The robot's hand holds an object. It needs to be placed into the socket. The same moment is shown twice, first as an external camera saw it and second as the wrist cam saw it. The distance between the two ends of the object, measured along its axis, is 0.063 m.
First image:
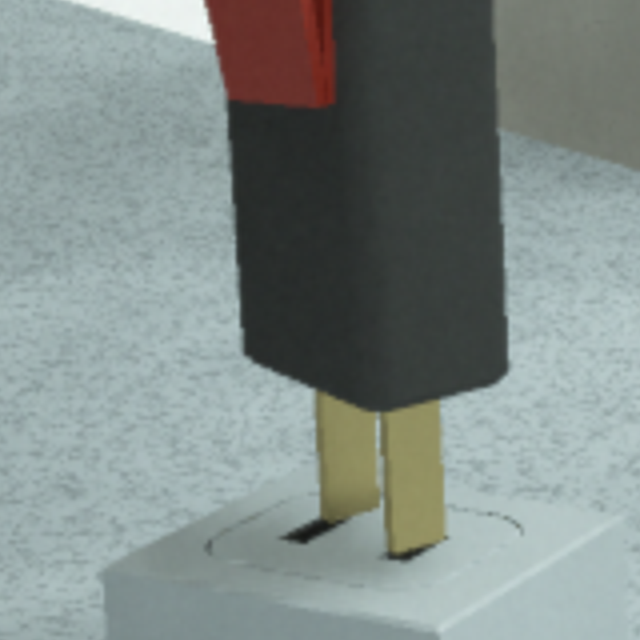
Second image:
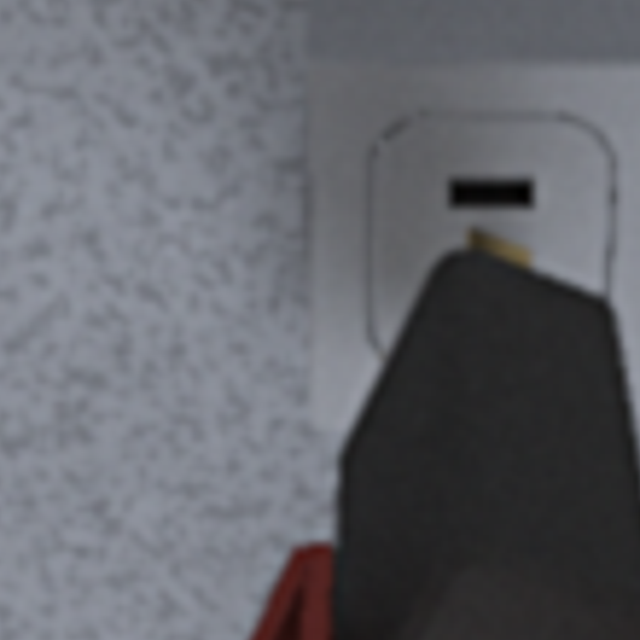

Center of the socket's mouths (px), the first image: (364, 537)
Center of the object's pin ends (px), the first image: (383, 530)
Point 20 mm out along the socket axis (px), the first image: (355, 353)
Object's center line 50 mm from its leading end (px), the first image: (357, 54)
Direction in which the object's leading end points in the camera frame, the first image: [0.03, 0.98, 0.22]
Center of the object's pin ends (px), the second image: (470, 294)
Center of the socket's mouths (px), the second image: (489, 251)
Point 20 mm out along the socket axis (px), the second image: (497, 356)
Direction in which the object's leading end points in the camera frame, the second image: [0.02, -0.46, 0.89]
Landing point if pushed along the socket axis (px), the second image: (469, 285)
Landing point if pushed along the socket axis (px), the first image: (384, 548)
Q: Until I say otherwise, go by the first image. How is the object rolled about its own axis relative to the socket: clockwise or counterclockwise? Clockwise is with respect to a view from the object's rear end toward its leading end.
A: Clockwise
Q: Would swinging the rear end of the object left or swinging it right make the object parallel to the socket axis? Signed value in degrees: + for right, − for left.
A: 0
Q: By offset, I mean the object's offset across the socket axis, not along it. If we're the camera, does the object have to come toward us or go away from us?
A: away from us
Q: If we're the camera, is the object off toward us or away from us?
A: toward us
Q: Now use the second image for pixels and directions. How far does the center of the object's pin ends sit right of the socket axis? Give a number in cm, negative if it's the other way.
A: -0.22
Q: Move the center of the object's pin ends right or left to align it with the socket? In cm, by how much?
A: Right, 0.22 cm
